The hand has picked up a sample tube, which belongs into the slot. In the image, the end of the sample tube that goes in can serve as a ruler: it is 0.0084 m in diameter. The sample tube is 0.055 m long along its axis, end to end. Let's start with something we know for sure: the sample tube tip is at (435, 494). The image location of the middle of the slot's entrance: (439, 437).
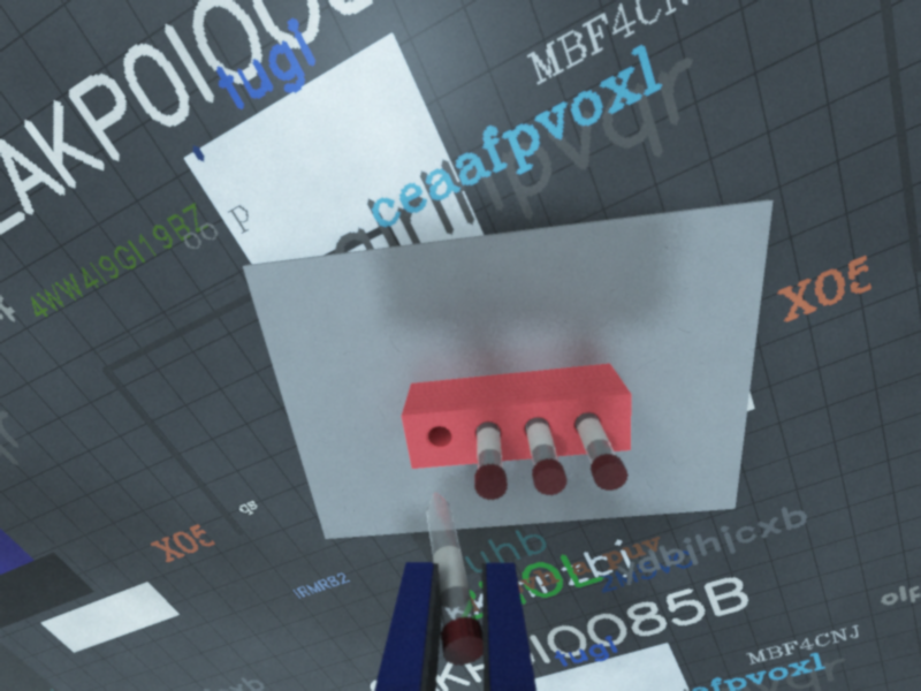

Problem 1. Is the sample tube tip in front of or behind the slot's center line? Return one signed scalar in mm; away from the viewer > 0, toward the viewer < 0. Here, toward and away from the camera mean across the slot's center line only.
11.0
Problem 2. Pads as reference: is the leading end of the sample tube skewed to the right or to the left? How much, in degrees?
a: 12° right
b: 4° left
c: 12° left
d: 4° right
c
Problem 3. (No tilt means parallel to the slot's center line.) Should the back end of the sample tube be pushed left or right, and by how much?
Left, 12°
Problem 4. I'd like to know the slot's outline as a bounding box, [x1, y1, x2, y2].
[427, 427, 451, 447]
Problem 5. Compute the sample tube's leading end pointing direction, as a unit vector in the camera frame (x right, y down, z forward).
[-0.17, -0.39, 0.91]
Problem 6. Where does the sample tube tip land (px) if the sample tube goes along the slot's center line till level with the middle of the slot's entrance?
(439, 461)
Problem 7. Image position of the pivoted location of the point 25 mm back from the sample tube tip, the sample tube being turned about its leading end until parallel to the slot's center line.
(429, 550)
